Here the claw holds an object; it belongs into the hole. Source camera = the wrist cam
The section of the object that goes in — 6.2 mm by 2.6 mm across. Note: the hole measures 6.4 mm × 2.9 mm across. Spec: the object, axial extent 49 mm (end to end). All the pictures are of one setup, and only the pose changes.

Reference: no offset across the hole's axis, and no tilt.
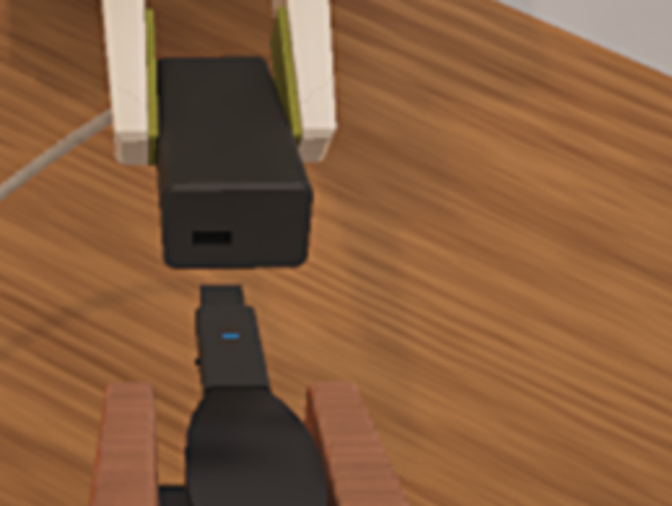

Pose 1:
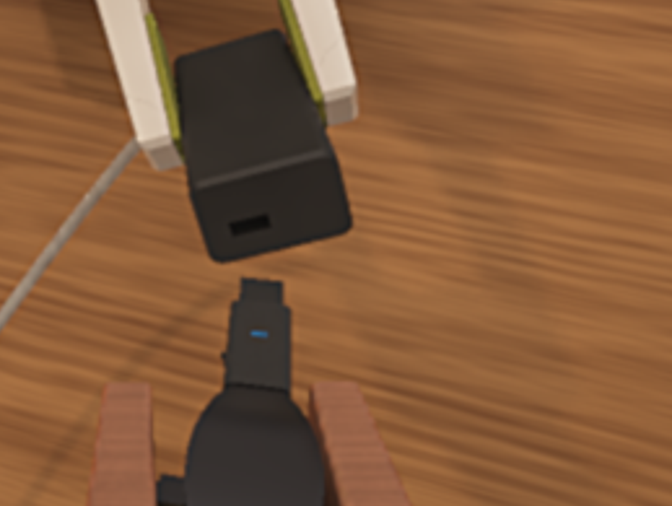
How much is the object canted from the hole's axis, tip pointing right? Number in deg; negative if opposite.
10

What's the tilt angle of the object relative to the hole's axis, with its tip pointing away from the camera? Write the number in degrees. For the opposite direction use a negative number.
-1

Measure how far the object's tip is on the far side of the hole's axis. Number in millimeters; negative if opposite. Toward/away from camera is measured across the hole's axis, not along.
1.3

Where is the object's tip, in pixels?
(261, 285)

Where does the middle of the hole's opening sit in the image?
(250, 225)

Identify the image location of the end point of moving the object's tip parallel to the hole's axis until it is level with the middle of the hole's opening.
(249, 232)

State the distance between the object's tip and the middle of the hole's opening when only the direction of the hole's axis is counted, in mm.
13.2 mm

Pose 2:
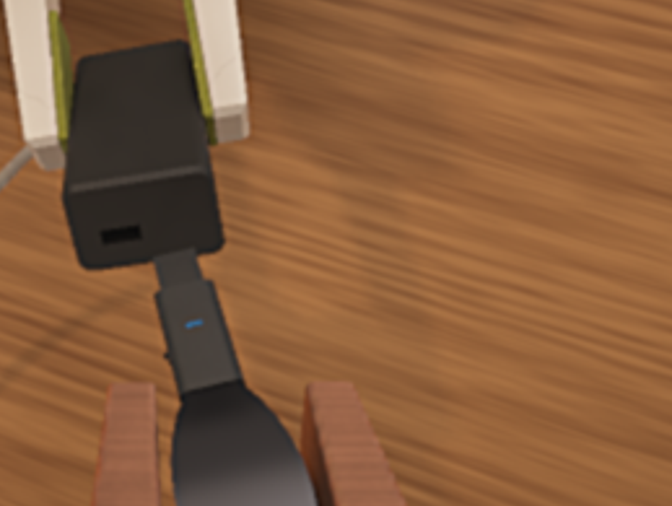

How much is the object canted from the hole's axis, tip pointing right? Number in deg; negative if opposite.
-10

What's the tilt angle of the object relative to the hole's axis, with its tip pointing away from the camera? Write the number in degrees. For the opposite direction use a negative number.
-17

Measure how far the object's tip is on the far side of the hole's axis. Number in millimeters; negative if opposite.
-3.3

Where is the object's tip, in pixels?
(174, 257)

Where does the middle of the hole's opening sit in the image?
(121, 235)

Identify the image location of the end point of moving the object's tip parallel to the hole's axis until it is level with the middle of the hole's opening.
(170, 215)

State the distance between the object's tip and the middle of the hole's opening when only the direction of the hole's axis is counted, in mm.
10.5 mm

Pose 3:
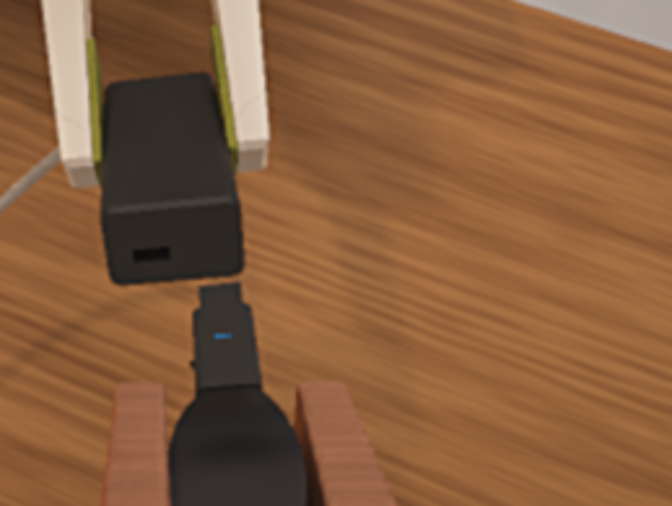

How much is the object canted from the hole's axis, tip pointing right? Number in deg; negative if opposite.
2

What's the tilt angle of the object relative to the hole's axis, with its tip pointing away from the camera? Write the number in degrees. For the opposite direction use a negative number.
0

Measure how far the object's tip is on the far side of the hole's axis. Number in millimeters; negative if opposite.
-6.4

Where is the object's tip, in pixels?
(220, 290)

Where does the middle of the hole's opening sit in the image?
(151, 254)

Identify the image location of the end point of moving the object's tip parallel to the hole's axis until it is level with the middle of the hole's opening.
(209, 218)

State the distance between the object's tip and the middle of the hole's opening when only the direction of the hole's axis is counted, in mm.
18.4 mm
